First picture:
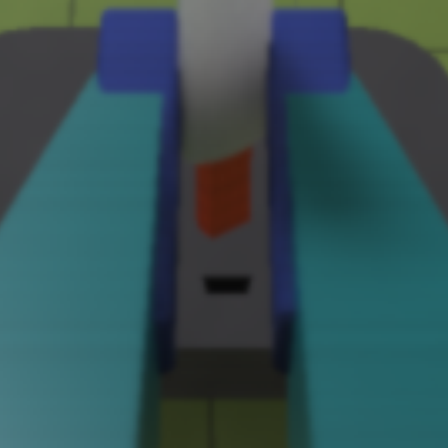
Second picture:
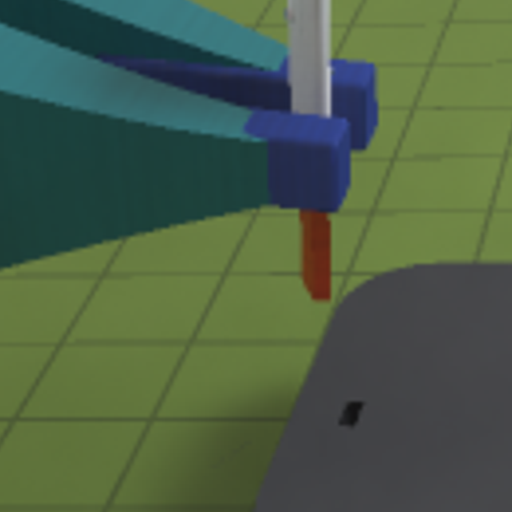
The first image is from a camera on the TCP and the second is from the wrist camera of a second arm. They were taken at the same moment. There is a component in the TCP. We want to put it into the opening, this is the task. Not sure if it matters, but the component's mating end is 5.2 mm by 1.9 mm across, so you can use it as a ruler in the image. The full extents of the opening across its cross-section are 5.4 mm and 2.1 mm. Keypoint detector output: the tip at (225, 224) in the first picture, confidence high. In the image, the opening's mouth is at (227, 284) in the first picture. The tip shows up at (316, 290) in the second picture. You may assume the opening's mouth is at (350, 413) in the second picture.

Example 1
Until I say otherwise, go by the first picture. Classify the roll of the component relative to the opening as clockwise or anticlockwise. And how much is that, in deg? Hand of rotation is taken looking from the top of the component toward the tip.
Anticlockwise, 31 degrees
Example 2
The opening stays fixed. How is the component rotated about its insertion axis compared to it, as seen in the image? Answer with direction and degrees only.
counterclockwise 31 degrees
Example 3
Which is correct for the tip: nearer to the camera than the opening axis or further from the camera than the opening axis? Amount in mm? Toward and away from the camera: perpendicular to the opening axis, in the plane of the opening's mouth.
Nearer, 1.7 mm
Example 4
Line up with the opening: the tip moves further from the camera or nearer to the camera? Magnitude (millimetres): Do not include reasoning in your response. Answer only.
Further, 1.7 mm
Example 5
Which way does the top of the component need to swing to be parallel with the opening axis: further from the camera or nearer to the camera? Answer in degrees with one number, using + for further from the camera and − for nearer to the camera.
-7
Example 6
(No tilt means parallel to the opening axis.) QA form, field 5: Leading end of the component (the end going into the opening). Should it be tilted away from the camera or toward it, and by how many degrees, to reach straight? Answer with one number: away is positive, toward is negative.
7°
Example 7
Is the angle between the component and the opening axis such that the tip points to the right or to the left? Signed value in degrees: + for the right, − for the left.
0
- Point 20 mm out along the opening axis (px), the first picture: (227, 191)
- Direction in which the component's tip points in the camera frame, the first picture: [0.00, 0.65, 0.76]
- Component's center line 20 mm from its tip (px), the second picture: (311, 131)
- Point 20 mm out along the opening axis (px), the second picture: (326, 266)
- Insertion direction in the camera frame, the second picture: [0.04, 0.85, 0.53]
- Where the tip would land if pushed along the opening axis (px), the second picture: (336, 412)
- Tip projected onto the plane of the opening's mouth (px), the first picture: (225, 299)
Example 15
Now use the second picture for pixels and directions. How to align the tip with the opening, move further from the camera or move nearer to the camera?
Nearer
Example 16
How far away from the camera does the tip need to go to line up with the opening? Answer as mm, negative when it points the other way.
-0.7
